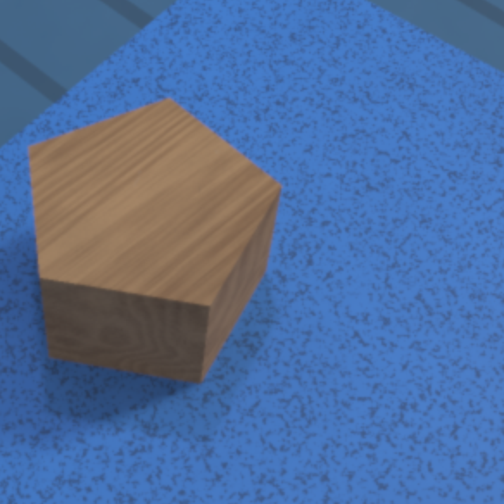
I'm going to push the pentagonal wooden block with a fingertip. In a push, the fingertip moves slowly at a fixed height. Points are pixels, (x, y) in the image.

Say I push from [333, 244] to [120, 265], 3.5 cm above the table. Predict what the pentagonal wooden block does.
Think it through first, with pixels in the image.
In the image, it goes mostly left.
The center of mass is at [144, 243]. Projected to the push's height, it's at [145, 214].
The push's line passes below the center of mass.
Pushing left, below the center of mass, turns it clockwise.
Answer: It slides, and turns clockwise by about 35° (seen from above).
